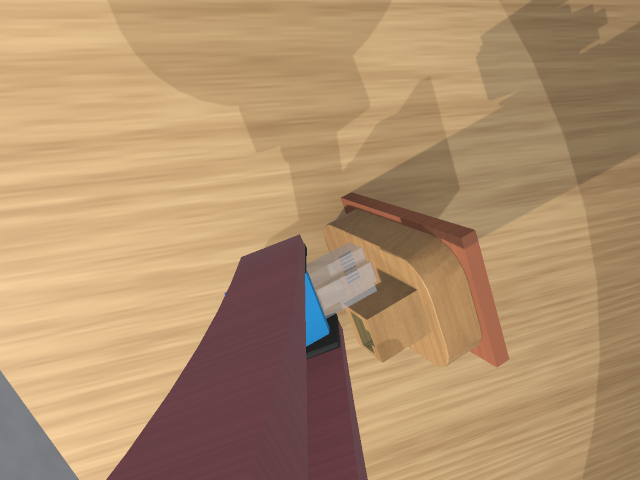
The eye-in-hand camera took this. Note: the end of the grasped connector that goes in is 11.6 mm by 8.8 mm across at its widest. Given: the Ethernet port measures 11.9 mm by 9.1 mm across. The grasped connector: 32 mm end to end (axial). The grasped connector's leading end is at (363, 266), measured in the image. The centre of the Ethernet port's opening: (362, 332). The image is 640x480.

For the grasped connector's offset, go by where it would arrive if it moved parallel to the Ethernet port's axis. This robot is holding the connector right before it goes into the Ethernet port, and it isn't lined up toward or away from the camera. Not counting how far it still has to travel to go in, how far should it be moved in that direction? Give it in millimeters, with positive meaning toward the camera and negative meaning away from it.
-30 mm

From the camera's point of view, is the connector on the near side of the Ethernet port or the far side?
The near side.

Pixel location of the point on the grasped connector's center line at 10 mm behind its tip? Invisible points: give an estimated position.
(327, 284)

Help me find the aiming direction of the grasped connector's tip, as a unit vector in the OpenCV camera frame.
[0.85, -0.43, 0.30]

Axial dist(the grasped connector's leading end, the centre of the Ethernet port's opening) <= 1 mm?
yes

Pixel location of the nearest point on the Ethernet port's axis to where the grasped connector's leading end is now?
(361, 333)

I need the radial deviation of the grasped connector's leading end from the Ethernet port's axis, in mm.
34
